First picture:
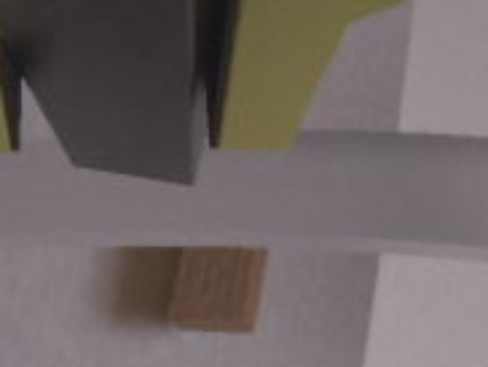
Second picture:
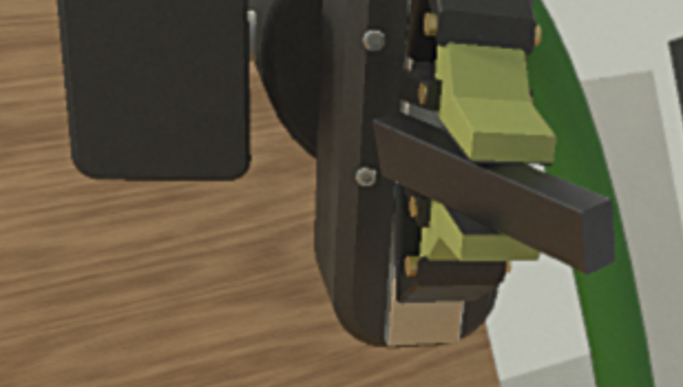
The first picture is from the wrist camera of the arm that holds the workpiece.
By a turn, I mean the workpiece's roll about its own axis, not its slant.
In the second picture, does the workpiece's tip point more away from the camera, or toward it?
Toward

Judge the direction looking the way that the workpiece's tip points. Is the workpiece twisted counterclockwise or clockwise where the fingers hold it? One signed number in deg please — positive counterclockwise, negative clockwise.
-12

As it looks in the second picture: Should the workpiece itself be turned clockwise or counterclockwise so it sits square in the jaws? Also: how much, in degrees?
Clockwise, 12°

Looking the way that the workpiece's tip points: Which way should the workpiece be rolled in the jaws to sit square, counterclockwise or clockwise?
Counterclockwise

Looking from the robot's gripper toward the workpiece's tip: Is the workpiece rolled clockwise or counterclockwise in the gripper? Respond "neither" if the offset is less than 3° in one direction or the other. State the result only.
Clockwise
